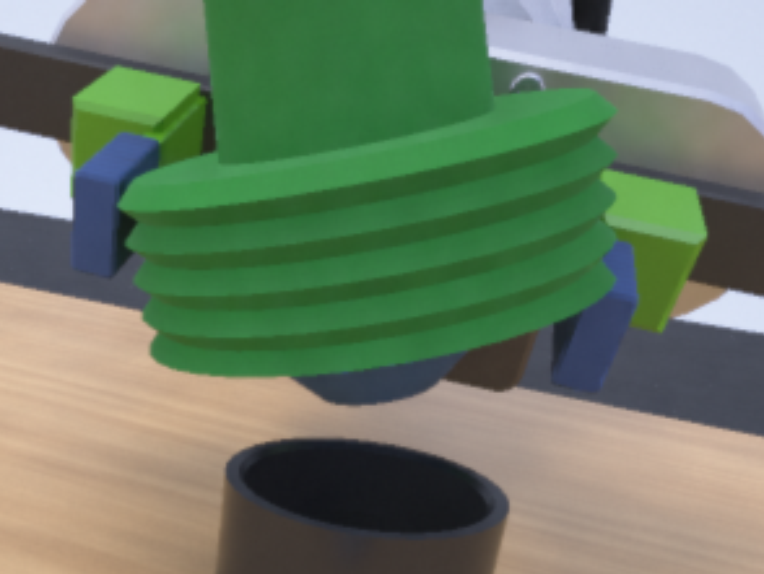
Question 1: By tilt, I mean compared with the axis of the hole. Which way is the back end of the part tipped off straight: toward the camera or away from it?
The back end is tipped toward the camera.

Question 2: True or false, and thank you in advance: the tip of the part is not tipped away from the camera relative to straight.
False

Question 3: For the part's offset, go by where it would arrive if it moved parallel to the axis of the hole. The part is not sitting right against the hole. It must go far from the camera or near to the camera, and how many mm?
Near to the camera, by 3.7 mm.

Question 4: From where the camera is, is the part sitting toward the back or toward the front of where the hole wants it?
back

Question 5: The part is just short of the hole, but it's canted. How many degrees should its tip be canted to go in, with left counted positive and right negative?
+14.9°

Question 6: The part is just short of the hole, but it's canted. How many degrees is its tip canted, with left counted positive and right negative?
-14.9°

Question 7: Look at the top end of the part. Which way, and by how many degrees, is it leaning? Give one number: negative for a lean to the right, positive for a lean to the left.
+14.9°
